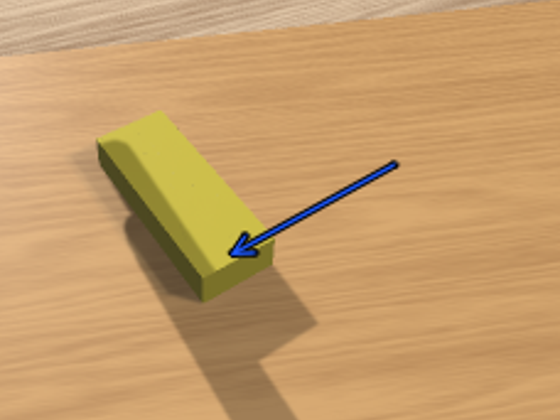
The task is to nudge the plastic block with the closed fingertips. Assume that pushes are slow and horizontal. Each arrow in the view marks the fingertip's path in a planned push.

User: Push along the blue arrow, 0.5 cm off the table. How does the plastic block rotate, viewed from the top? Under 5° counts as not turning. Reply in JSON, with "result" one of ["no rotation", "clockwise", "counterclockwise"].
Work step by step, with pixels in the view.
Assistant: The push goes from [394, 164] to [232, 253].
In the view, it goes mostly left.
The center of mass is at [180, 198].
The push's line passes below the center of mass.
Pushing left, below the center of mass, turns it clockwise.
Answer: {"result": "clockwise"}
